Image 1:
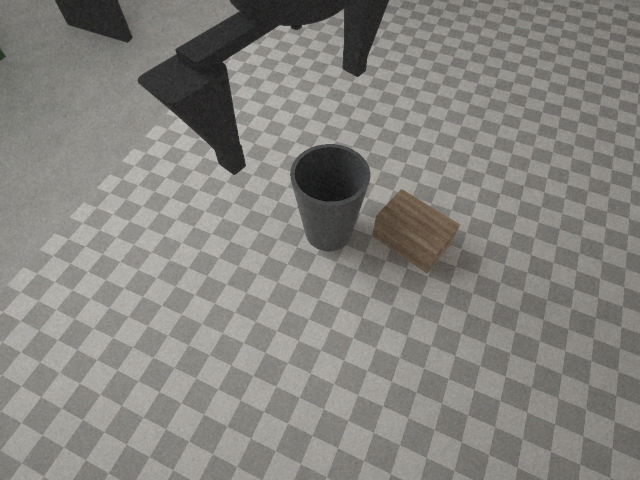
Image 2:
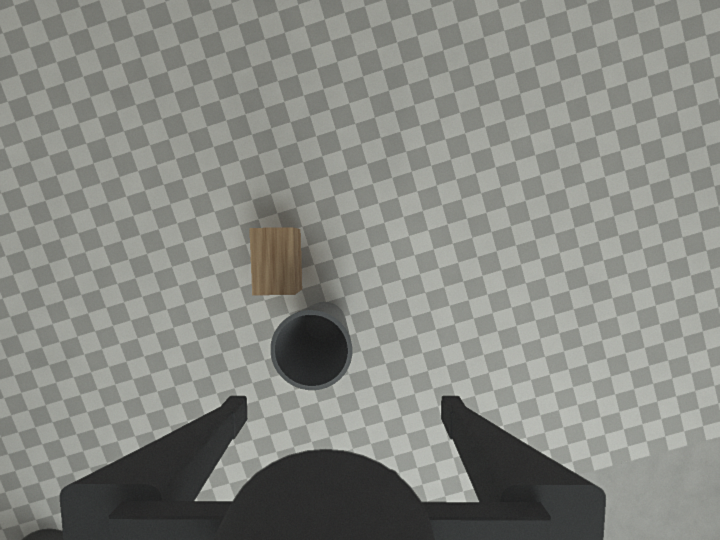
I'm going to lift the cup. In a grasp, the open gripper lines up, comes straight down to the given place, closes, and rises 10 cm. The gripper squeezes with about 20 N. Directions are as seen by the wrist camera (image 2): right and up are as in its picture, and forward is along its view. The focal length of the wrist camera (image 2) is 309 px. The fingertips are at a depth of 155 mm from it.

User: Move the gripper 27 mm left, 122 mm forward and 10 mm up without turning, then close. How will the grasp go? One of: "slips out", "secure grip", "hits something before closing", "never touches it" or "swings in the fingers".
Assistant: secure grip

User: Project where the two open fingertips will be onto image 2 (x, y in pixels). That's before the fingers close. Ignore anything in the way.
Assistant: [266, 336] and [374, 336]

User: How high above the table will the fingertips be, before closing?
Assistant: 38 mm
